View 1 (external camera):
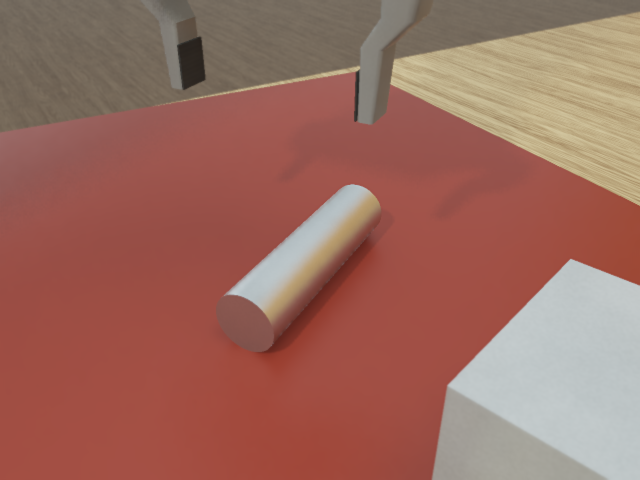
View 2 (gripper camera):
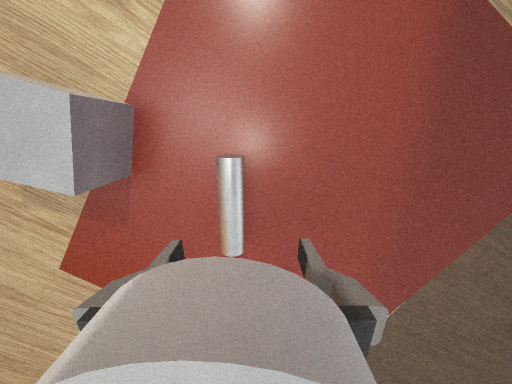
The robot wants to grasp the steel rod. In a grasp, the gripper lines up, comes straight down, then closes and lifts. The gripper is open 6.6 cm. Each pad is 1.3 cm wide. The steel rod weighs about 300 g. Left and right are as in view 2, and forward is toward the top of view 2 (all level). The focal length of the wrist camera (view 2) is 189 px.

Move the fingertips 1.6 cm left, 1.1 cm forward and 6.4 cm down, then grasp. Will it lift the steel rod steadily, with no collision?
Yes

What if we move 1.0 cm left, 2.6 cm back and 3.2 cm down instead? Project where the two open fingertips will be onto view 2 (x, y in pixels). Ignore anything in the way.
[190, 251] and [274, 251]

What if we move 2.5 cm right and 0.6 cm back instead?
[226, 258] and [339, 257]

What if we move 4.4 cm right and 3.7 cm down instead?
[259, 219] and [346, 218]

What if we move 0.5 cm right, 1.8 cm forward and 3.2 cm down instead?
[204, 199] and [297, 198]

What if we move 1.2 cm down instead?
[190, 237] and [294, 236]

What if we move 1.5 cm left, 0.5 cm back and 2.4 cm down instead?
[175, 234] and [268, 233]

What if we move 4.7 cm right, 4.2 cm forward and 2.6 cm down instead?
[264, 167] and [368, 166]
